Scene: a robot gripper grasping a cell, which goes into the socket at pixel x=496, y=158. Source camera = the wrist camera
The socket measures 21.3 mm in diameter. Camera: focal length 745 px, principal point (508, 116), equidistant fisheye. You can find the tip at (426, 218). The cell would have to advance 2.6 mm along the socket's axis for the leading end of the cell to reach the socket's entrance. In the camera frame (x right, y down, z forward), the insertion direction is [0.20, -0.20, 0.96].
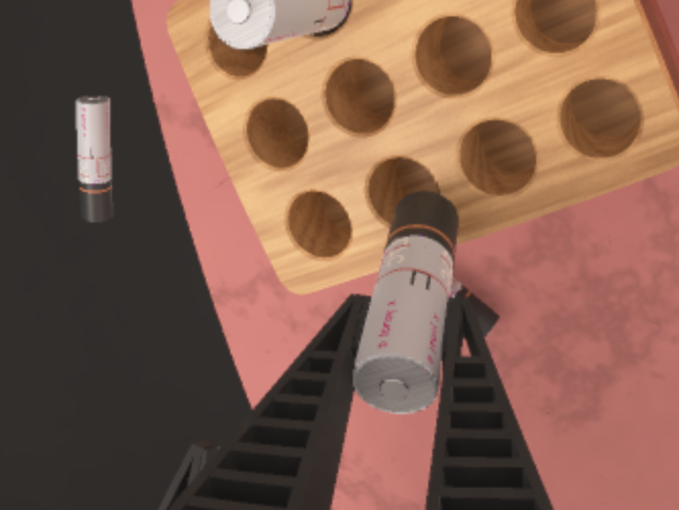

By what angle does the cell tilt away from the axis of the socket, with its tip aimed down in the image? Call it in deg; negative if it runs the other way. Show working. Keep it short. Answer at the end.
Tip at (426, 218)
50 mm back along its center line: (403, 338)
If it were straight, that would be at (357, 293)
The difference has a component of 45.0 px down in the image
At about 3.99 px/mm, that's 45.0 / 3.99 = 11.3 mm
Its rear end leans asin(11.3 / 50) = 13° that way, so its tip points up in the image
=> -13

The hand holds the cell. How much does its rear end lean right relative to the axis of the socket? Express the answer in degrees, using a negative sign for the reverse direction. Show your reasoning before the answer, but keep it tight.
Tip at (426, 218)
50 mm back along its center line: (403, 338)
If it were straight, that would be at (357, 293)
The difference has a component of 39.1 px right
At about 4.25 px/mm, that's 39.1 / 4.25 = 9.2 mm
Its rear end leans asin(9.2 / 50) = 11° that way, so its tip points left
=> 11

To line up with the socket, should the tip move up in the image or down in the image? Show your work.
Tip at (426, 218), socket at (496, 158)
Gap along the axis ≈ 2.6 mm
Pushed straight in, it lands at (429, 215)
Its miss has a component of 61.1 px down in the image
Scale that way ≈ 3.46 px/mm
Offset = 61.1 / 3.46 = 17.7 mm
=> Up
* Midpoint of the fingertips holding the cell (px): (410, 309)
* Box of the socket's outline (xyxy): [458, 120, 535, 196]
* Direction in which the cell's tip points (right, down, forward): [0.01, -0.42, 0.91]
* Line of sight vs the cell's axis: 34°
